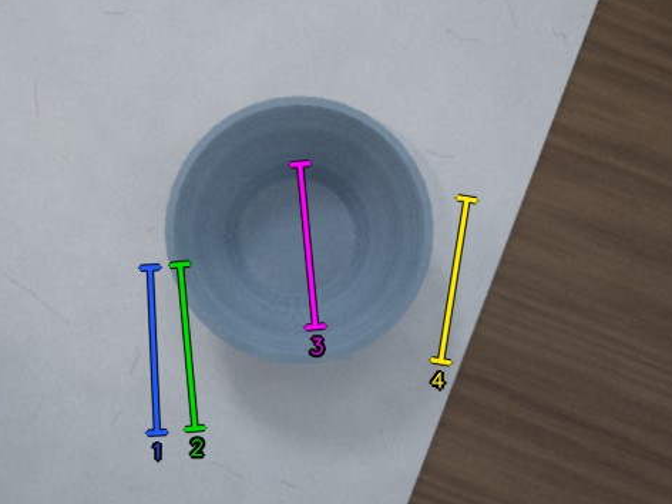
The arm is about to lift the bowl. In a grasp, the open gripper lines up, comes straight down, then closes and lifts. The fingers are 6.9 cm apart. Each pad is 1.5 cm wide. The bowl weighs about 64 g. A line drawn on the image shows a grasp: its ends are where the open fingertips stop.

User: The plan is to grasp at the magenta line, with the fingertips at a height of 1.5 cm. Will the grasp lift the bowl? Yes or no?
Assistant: No
